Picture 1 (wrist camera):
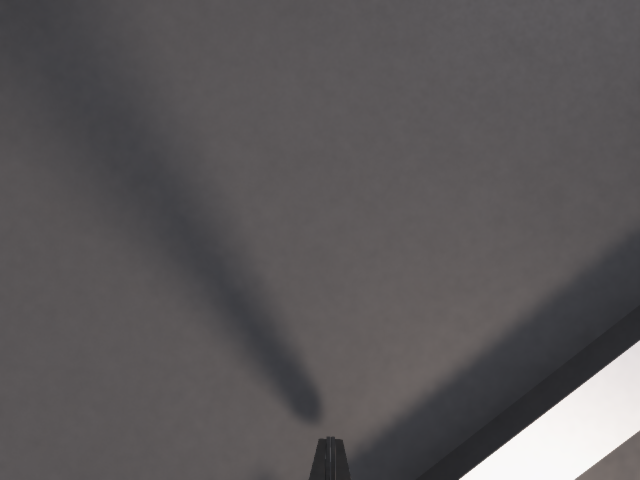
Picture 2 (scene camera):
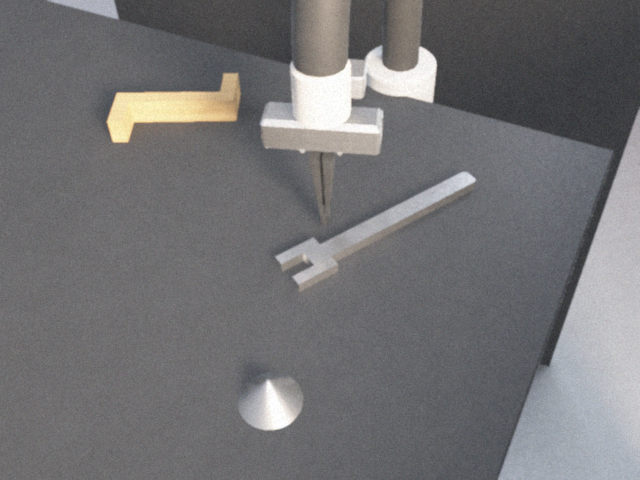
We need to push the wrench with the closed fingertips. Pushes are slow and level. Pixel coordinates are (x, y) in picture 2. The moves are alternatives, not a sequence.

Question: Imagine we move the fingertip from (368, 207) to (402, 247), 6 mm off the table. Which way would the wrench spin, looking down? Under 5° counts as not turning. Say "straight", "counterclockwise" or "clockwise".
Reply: clockwise

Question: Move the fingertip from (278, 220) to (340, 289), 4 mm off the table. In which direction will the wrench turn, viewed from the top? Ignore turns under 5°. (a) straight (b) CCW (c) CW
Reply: b

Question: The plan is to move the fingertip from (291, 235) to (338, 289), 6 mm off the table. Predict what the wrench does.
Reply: It slides, and turns counterclockwise by about 30° (seen from above).

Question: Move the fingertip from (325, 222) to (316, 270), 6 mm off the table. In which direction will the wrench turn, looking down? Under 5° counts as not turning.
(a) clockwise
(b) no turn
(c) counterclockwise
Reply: c

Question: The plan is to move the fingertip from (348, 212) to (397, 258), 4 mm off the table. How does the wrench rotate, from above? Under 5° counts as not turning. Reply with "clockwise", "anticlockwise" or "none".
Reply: anticlockwise

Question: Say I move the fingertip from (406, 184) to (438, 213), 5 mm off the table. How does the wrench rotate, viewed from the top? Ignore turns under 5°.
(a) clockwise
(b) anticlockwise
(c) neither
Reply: a

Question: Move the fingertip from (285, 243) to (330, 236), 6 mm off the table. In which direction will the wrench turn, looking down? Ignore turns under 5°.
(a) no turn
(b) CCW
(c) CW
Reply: a

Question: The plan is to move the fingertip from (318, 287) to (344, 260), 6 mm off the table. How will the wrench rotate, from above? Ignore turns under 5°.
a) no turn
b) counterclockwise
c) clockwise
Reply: a

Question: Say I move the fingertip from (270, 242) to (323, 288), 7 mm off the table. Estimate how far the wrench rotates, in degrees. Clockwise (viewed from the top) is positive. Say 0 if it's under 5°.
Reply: -23

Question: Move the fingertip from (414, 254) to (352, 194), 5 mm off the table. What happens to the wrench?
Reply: It slides, and turns counterclockwise by about 35° (seen from above).

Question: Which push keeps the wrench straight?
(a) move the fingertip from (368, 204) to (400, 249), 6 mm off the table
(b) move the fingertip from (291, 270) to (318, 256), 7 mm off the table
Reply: (b)
